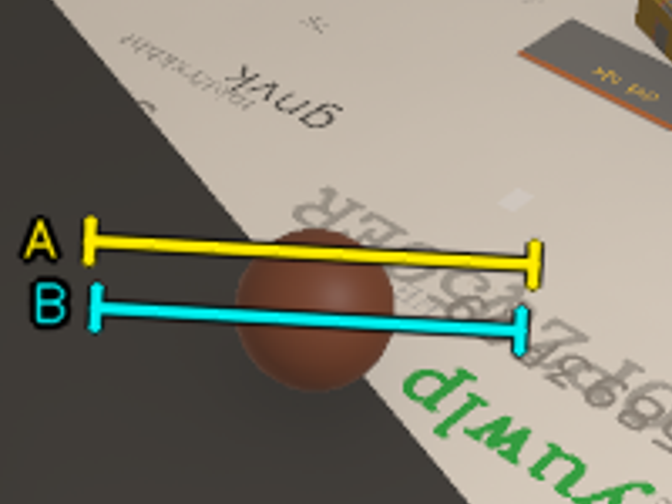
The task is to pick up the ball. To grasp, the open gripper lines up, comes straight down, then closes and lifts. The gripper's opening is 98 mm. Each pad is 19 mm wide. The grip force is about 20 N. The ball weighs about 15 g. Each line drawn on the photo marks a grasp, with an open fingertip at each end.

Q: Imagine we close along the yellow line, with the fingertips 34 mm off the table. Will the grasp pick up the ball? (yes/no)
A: no
